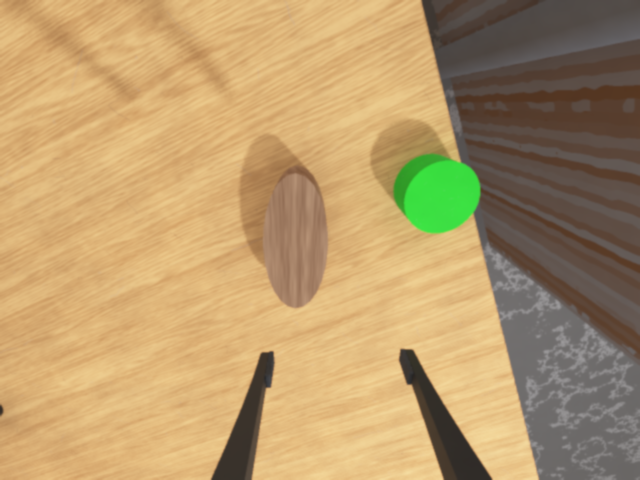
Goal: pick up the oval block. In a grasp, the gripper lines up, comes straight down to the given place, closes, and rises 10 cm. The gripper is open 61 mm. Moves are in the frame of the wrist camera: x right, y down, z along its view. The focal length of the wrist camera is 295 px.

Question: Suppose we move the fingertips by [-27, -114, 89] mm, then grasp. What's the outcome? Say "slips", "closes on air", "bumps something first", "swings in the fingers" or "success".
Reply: slips

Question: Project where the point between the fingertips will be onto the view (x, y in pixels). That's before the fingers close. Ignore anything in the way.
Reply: [296, 167]
